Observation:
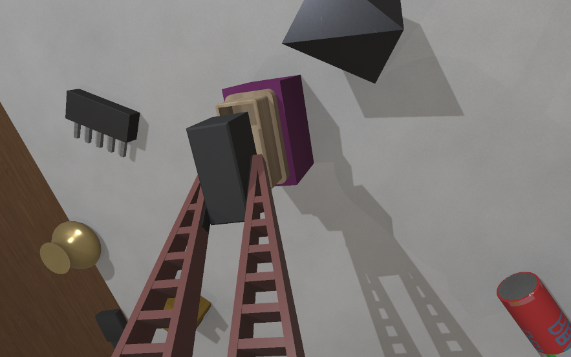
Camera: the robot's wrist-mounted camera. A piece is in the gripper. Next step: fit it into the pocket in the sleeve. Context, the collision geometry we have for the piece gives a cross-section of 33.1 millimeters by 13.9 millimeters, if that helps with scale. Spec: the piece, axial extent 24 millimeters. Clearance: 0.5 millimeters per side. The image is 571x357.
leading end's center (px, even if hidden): (240, 157)
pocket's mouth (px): (244, 148)
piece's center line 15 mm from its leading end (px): (227, 169)
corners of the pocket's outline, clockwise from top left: (218, 107), (253, 103), (268, 187), (235, 189)
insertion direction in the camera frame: [0.24, -0.32, 0.91]
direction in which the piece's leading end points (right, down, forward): [0.13, -0.31, 0.94]
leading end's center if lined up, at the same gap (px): (234, 154)
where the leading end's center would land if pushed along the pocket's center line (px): (249, 151)
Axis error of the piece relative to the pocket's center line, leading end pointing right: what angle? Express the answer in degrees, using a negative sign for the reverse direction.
-7
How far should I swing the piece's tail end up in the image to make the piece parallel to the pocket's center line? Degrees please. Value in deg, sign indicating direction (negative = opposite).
-1
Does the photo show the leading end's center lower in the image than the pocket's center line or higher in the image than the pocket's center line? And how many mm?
1 mm lower
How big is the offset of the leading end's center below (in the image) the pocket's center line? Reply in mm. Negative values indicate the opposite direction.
1
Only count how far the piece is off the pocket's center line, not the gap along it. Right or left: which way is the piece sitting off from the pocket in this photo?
right
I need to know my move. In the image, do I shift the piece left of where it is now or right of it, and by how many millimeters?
Left of it, 2 mm
